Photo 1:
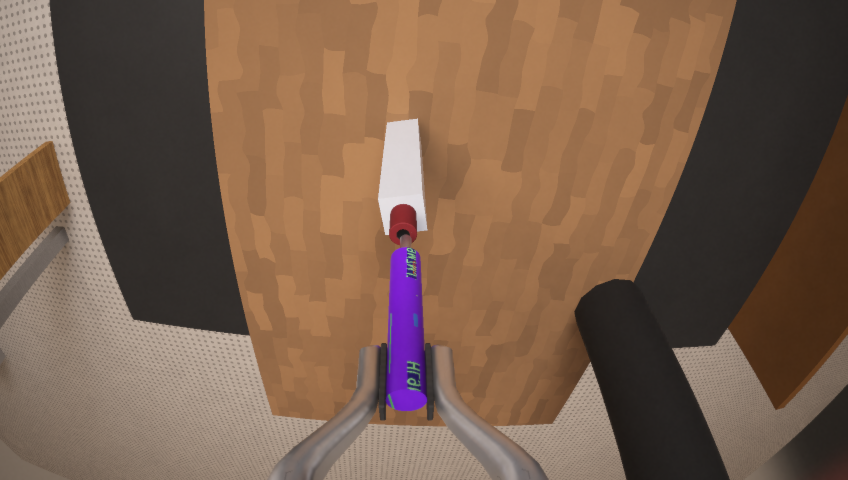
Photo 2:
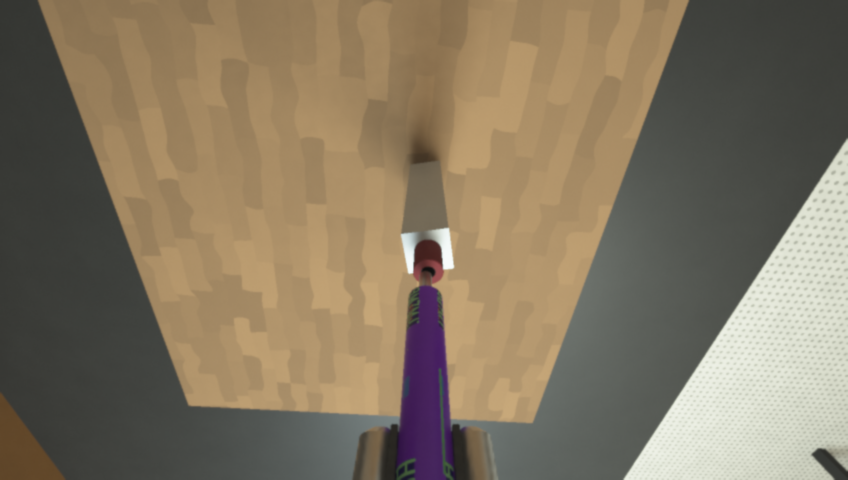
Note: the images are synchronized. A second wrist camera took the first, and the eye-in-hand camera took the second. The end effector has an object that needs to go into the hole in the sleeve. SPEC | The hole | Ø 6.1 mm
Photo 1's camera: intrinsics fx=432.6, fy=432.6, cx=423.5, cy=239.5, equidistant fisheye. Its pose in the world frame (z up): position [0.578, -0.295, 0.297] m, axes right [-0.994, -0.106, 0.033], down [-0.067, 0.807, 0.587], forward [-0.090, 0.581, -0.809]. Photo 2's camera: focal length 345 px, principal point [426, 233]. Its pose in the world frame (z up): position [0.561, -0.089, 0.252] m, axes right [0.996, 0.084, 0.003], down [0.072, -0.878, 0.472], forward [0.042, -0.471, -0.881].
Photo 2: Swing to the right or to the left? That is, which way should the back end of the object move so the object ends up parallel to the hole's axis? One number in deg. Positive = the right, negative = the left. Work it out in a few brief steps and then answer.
Leading end at [425, 276]
50 mm back along its center line: [425, 372]
If it were straight, that would be at [425, 372]
The difference has a component of 0.0 px to the left
At about 3.32 px/mm, that's 0.0 / 3.32 = 0.0 mm
Its back end leans asin(0.0 / 50) = 0° that way
=> 0
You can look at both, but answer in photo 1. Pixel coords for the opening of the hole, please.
[403, 234]
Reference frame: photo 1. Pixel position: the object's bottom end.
[405, 238]
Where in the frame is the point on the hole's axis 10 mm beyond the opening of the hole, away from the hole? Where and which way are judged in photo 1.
[402, 247]
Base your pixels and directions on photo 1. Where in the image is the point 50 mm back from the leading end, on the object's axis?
[405, 314]
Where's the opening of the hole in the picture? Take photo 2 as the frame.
[428, 272]
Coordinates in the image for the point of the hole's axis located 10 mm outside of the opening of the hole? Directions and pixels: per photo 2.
[428, 286]
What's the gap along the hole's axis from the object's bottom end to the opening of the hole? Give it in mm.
3.1 mm
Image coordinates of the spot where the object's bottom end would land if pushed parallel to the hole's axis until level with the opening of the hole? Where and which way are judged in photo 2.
[425, 272]
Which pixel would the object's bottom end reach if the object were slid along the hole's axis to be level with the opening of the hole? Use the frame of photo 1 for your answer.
[405, 235]
